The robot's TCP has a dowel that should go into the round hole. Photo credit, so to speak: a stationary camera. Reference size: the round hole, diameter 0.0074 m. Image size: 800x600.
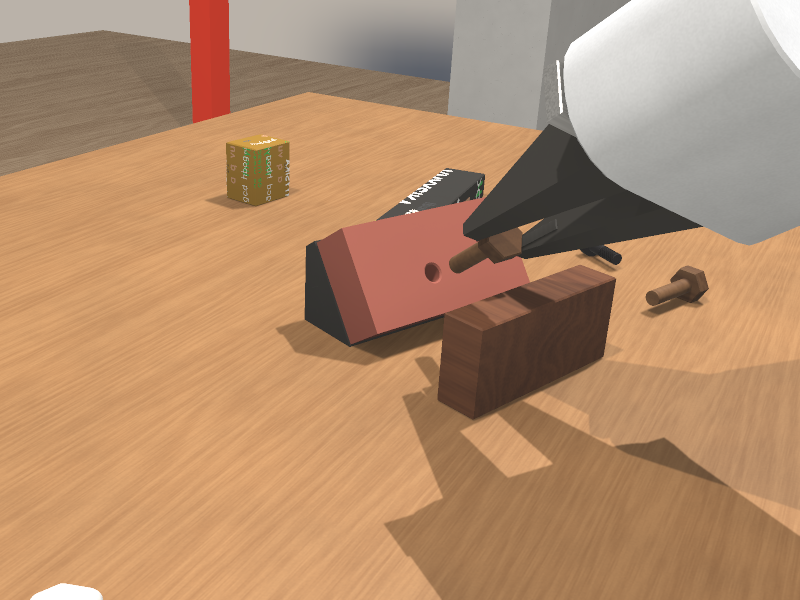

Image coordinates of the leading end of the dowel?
(456, 265)

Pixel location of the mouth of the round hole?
(433, 272)

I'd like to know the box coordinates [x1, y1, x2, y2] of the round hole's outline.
[425, 263, 440, 281]

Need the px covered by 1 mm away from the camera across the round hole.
1.9

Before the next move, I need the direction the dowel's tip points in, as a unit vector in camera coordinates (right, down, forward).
[-0.48, 0.28, 0.83]

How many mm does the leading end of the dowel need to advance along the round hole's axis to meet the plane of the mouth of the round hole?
19.0 mm

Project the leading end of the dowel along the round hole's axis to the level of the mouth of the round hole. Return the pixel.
(427, 278)

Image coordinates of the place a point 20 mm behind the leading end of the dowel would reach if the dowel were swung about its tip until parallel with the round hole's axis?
(490, 249)

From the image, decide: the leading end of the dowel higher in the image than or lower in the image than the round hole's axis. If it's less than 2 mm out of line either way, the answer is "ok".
ok

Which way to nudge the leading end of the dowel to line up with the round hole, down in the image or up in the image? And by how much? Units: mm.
0.9 mm up

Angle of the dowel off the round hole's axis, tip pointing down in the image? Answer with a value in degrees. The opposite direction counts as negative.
+4

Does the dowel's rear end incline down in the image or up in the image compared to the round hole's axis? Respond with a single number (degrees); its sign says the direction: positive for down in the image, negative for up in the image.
-4

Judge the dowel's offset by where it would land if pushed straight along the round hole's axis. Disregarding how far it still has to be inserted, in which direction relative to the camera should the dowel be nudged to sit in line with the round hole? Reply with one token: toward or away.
away

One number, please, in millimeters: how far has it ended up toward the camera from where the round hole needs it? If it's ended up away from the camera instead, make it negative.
+4.1 mm

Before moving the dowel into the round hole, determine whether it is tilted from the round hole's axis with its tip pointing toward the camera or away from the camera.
away

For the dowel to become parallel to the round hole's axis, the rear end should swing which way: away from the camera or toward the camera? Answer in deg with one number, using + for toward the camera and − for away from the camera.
-5
